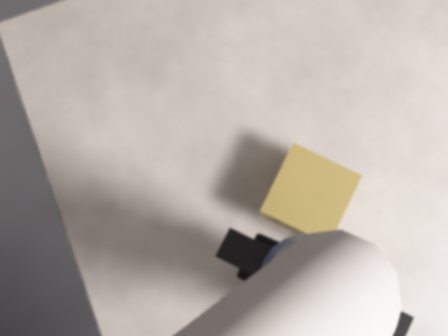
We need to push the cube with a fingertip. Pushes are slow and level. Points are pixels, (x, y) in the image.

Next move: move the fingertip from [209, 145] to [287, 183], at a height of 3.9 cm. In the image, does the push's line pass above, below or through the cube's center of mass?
Through it

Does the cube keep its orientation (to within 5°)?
Yes
